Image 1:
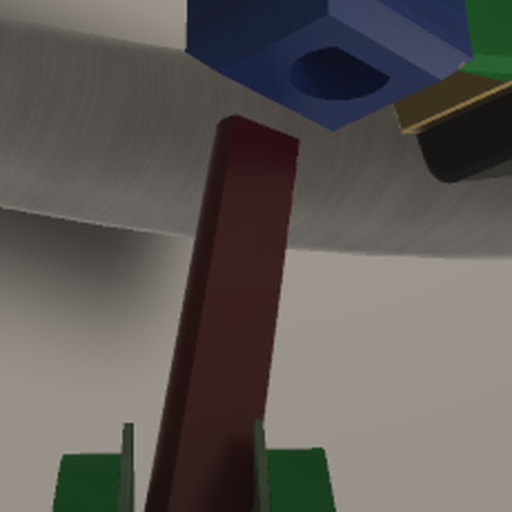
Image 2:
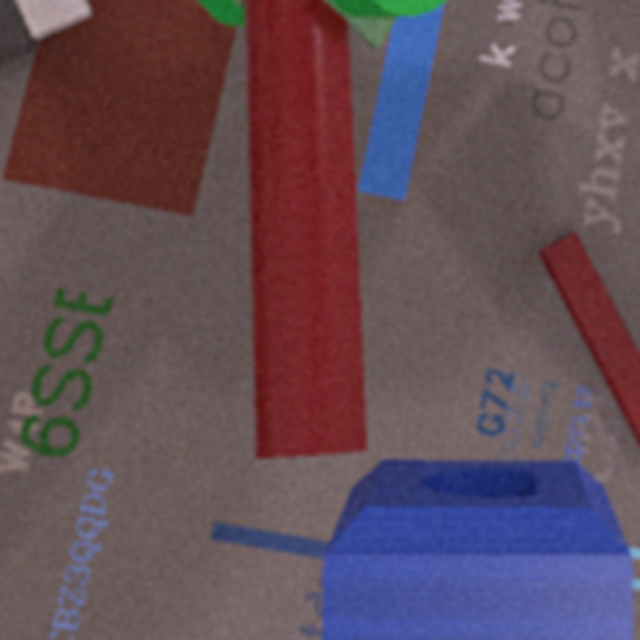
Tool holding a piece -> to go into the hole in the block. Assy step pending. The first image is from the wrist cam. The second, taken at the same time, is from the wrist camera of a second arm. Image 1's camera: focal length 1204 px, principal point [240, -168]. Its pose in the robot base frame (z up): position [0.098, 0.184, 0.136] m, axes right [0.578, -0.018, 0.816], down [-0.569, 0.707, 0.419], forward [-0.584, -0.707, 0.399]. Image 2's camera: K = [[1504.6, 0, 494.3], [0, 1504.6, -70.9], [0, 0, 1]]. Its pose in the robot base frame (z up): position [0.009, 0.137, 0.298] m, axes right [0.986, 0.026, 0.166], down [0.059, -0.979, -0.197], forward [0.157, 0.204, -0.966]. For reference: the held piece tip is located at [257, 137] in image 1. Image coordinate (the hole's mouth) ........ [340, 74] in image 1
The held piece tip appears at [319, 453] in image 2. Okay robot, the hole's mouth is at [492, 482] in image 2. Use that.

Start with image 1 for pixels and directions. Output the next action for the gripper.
Tilt the piece's back end 8° right and 3° away from the camera, pivoting on its tip. Roll it 19° clockwise, as seen from its back end. Move the piece 7.9 mm right and 8.0 mm toward the camera. Then guide it straight in.

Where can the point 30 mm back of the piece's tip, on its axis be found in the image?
[204, 475]

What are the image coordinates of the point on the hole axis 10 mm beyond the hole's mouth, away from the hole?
[345, 176]

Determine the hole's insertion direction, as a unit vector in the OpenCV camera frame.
[0.01, -0.74, 0.67]

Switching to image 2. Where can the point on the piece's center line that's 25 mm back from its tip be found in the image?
[306, 73]

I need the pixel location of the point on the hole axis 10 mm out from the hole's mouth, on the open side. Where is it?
[492, 323]

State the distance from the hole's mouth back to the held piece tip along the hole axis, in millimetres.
1.9 mm

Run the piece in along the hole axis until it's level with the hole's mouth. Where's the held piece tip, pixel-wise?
[318, 483]

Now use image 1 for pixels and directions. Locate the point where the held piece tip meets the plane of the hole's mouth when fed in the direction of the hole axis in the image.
[257, 119]

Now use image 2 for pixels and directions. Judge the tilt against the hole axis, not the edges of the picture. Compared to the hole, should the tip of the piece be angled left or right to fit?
Left.

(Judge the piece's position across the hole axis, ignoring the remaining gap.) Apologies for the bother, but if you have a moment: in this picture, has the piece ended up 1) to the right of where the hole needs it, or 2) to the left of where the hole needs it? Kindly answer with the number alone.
2

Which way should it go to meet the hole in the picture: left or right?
Right
